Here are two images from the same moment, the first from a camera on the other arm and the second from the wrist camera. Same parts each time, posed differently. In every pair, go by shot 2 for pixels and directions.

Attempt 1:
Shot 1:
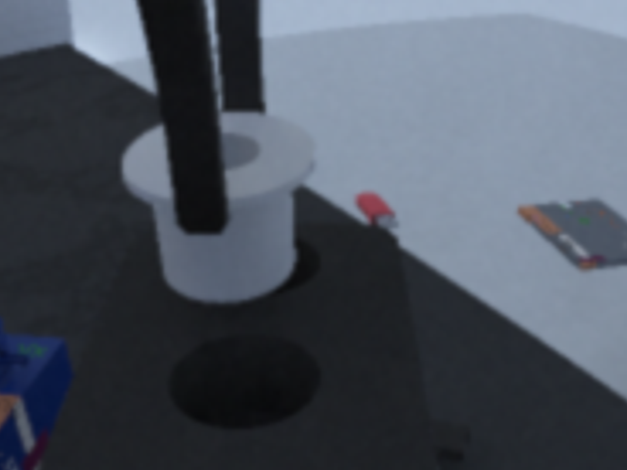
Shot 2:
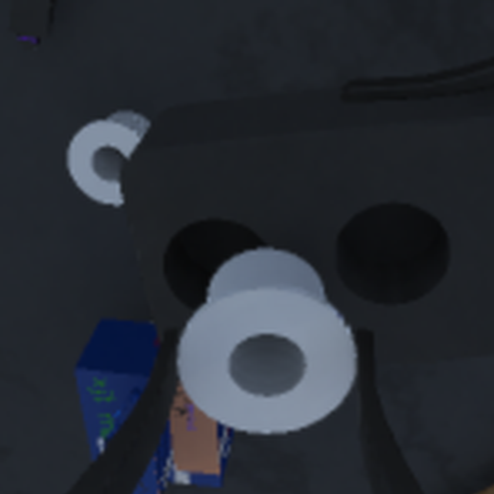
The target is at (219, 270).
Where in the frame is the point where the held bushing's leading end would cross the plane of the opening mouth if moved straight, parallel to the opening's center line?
(268, 285)

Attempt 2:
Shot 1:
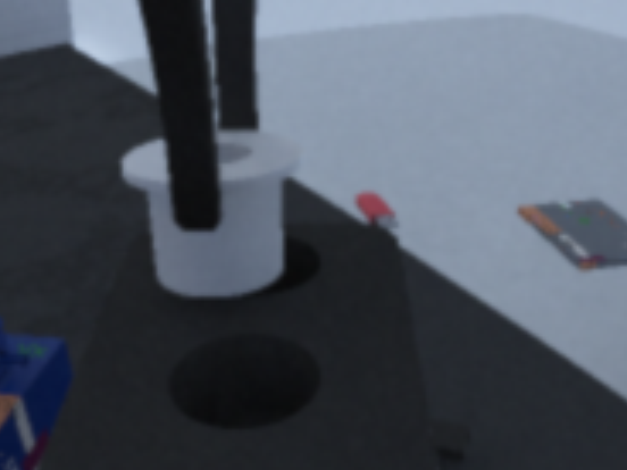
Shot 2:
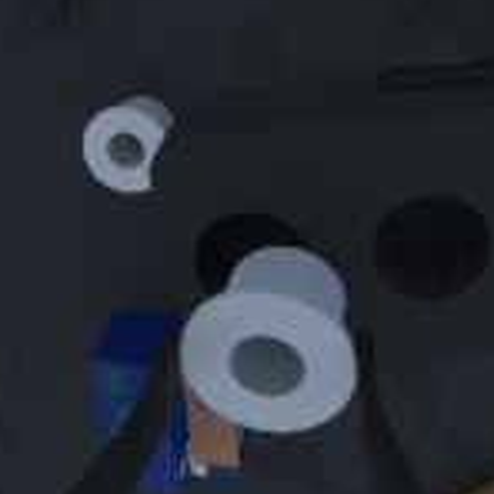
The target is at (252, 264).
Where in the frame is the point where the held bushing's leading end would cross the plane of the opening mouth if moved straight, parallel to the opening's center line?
(287, 290)

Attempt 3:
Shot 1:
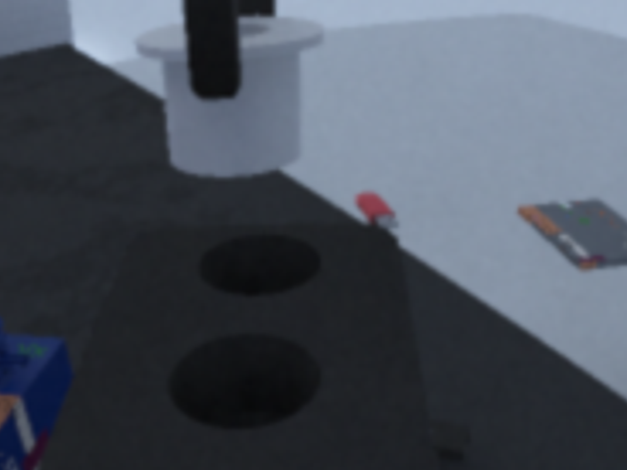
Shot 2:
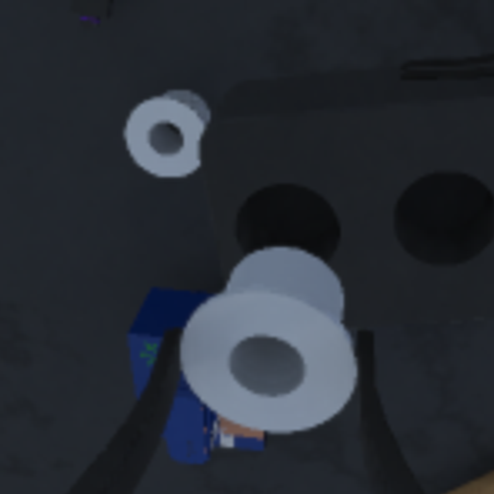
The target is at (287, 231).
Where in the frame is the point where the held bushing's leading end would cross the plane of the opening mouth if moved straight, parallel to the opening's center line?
(295, 240)

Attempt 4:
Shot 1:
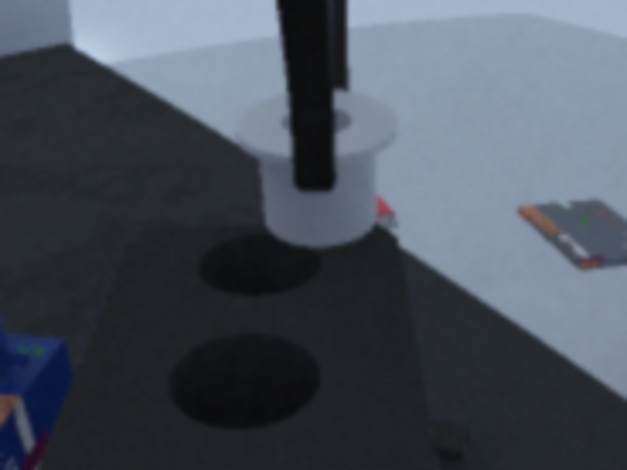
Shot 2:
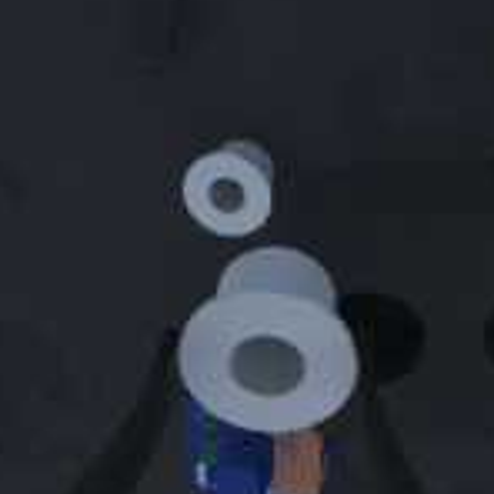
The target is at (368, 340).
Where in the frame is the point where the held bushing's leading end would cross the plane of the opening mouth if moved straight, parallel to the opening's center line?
(277, 294)

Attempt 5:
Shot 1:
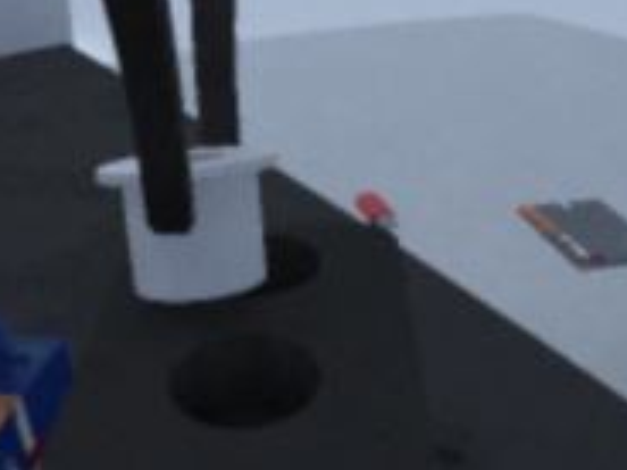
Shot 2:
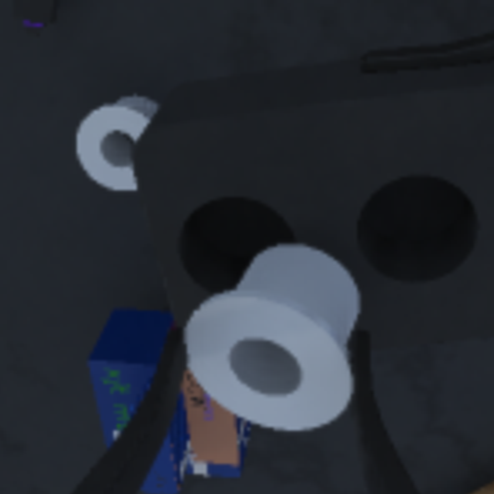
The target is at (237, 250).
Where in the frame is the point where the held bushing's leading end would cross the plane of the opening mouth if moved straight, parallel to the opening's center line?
(303, 285)
